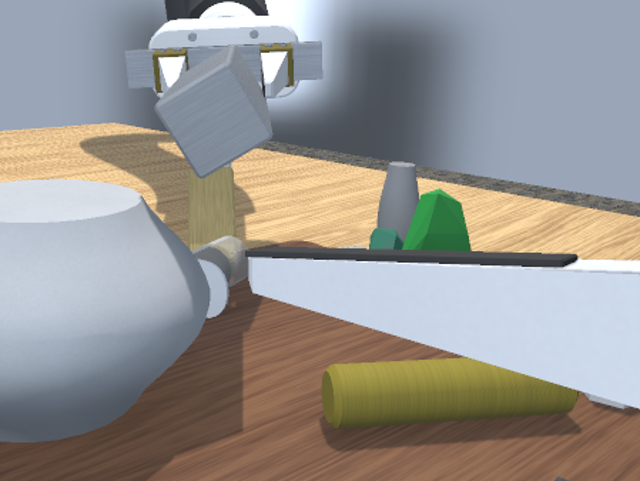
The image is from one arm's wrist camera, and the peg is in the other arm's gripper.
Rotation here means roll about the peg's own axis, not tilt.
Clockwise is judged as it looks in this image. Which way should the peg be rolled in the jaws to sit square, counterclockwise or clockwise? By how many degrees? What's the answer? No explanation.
28° clockwise
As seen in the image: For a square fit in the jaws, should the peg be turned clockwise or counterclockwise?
Clockwise
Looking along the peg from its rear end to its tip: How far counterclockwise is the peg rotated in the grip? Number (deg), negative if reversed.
-28
